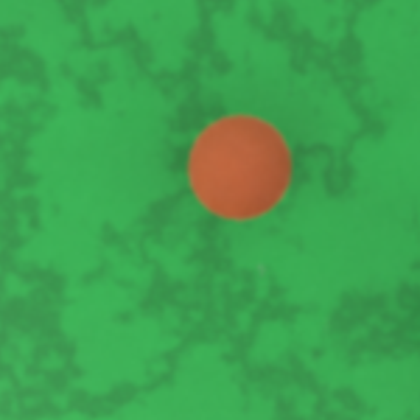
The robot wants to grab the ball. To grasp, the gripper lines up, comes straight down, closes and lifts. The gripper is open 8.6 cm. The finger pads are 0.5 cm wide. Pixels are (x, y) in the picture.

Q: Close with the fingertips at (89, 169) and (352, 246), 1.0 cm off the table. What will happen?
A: It slips out as the fingers close.
